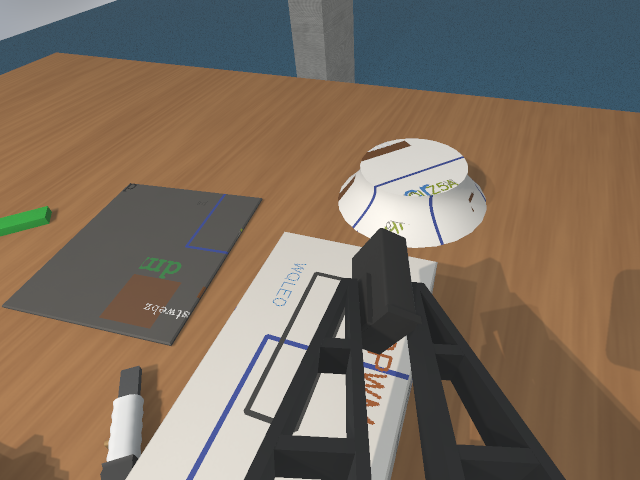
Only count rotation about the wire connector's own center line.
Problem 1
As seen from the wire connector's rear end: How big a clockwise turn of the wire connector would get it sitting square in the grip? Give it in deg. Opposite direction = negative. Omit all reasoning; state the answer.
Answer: -25
